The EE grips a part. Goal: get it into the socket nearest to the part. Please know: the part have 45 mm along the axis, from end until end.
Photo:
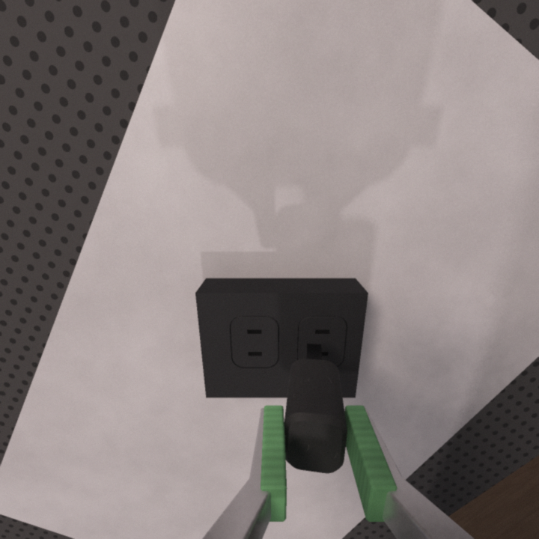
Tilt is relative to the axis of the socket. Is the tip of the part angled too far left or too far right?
Too far right

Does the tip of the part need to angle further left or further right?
Further left

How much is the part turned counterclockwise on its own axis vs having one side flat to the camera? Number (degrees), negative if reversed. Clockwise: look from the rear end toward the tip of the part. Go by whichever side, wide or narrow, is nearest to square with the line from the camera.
-3

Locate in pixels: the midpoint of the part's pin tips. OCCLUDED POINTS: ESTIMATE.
[313, 356]

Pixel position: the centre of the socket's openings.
[321, 343]

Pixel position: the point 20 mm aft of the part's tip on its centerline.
[313, 388]

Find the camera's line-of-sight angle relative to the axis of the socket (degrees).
35 degrees

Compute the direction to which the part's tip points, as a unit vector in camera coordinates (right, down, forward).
[0.13, -0.31, 0.94]

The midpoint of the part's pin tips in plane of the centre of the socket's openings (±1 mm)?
No

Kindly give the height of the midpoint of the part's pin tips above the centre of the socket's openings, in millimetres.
10.2 mm

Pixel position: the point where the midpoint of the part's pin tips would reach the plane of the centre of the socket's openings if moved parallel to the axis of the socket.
[310, 343]
